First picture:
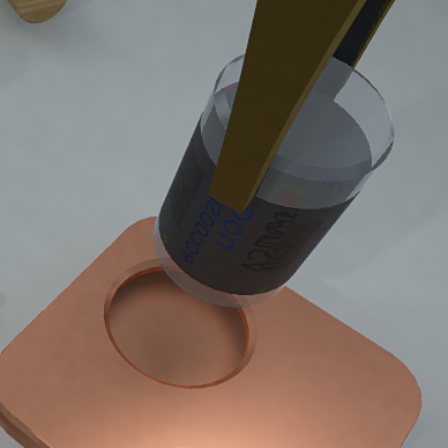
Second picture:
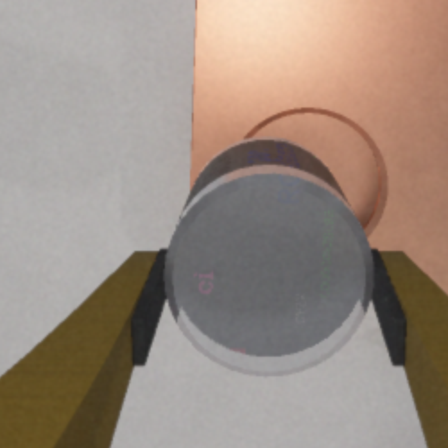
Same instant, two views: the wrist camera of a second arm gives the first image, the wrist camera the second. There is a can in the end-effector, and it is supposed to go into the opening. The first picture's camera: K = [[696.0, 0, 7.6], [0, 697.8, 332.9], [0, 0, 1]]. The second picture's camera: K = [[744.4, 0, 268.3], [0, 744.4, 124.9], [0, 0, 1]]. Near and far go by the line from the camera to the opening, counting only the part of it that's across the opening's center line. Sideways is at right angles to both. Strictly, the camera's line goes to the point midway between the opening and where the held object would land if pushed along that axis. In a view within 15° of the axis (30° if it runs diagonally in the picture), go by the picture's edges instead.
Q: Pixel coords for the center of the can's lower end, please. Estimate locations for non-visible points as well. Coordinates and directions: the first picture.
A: [220, 250]

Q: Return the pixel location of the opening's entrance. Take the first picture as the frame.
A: [180, 319]

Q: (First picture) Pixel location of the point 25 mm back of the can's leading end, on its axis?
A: [252, 196]

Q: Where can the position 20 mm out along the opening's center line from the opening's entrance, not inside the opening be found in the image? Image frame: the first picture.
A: [197, 283]

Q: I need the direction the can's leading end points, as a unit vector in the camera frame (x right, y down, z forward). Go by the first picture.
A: [-0.08, 0.47, 0.88]

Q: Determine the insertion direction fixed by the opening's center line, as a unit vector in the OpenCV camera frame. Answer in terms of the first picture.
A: [-0.05, 0.52, 0.85]

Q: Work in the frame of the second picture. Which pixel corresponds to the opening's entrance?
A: [307, 187]

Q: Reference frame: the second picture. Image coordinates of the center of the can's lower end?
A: [265, 211]

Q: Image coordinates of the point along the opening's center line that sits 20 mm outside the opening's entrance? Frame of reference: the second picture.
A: [310, 206]

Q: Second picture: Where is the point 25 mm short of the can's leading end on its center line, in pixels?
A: [266, 235]

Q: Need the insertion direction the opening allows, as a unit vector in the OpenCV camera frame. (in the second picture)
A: [0.00, -0.17, 0.98]

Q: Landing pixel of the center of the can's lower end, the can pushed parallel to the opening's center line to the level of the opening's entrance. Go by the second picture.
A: [265, 189]

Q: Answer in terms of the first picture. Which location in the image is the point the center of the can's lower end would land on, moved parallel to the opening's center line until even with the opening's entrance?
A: [198, 293]

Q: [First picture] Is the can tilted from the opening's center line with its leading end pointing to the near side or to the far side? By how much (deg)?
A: 2 degrees to the far side

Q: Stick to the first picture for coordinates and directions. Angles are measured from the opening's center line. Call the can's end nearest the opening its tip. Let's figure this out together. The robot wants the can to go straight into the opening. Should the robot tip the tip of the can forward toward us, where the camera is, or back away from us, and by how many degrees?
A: Forward toward us, 2 degrees.

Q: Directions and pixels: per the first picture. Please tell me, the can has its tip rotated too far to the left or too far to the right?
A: Too far to the left.

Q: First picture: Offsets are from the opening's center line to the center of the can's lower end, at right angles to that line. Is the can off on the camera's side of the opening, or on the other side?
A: the other side

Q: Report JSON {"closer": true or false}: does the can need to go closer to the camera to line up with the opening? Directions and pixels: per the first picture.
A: {"closer": true}

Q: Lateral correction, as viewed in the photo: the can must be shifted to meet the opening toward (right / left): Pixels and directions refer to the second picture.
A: Right

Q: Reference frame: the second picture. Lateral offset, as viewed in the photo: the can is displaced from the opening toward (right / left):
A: Left
